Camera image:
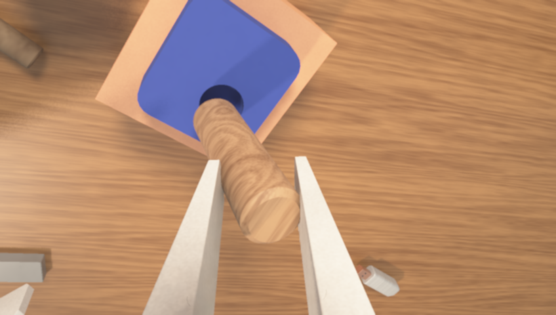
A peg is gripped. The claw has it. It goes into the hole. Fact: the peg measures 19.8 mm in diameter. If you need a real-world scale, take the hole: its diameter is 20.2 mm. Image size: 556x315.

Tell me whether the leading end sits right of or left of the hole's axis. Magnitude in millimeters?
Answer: left, 3.6 mm

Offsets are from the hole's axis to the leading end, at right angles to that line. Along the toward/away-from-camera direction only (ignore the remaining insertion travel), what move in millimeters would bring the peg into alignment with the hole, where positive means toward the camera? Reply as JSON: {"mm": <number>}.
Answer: {"mm": 2.4}

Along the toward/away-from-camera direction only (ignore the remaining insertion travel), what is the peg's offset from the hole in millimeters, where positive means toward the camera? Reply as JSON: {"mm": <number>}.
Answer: {"mm": -2.4}

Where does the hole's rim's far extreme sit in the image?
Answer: (223, 125)

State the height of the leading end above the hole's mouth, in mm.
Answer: 7.6 mm

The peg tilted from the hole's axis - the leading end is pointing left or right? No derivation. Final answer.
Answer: left

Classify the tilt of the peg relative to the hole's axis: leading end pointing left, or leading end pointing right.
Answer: left

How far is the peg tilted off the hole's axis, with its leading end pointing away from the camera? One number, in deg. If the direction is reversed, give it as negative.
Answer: 1

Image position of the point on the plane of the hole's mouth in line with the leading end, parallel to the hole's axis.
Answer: (214, 111)

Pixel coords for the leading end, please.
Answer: (214, 118)

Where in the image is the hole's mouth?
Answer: (221, 105)

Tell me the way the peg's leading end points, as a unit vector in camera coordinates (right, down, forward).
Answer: [-0.35, -0.46, 0.82]

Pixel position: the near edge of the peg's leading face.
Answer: (212, 101)

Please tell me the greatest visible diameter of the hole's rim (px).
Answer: 45 px

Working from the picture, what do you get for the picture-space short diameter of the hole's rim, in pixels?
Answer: 41 px

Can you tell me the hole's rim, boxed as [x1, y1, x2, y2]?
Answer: [199, 84, 243, 125]
